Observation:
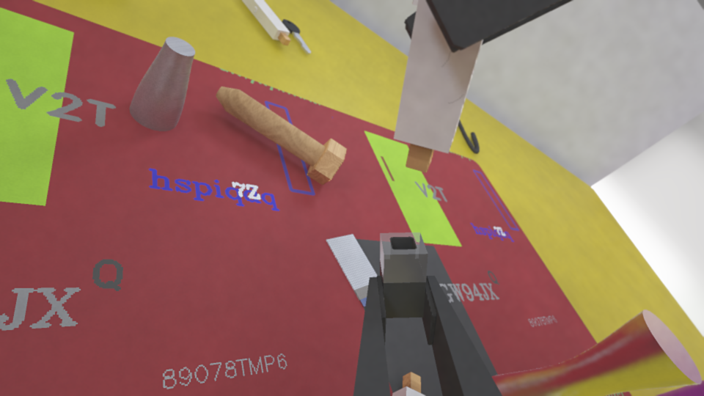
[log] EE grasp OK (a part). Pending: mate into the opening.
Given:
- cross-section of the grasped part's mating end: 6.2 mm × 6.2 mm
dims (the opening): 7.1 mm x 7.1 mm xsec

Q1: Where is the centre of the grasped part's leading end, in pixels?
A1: (418, 164)
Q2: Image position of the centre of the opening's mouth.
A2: (403, 243)
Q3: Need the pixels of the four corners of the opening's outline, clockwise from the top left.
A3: (390, 237), (412, 237), (416, 248), (392, 249)
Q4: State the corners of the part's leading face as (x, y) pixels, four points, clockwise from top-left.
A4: (410, 155), (431, 161), (426, 173), (404, 167)
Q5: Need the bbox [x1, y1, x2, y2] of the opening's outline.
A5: [390, 237, 416, 249]
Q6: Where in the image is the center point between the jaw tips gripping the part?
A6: (425, 35)
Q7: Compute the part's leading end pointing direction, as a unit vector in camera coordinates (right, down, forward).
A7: [-0.08, 0.75, 0.65]
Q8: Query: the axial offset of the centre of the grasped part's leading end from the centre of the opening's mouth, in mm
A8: 26
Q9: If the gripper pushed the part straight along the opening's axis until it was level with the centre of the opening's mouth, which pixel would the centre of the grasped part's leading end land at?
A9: (413, 242)
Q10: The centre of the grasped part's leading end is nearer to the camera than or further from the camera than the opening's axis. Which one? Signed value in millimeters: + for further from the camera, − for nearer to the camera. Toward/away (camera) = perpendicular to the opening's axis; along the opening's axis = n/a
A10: 1
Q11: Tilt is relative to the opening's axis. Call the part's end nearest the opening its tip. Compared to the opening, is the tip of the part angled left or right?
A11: Left.
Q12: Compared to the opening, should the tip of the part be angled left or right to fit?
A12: Right.
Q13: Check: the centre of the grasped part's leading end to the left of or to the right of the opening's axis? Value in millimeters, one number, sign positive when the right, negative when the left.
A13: 3
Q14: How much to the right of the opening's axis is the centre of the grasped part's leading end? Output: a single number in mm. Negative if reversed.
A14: 3
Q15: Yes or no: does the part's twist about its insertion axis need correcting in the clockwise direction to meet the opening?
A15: No
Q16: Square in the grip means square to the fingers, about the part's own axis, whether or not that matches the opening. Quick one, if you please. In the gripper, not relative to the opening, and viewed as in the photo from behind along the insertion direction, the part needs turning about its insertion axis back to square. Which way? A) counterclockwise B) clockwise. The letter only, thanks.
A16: A
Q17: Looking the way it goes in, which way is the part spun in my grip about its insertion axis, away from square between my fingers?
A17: Clockwise
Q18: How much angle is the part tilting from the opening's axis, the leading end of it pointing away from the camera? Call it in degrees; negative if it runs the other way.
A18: 16
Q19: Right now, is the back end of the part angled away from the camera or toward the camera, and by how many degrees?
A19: Toward the camera, 16 degrees
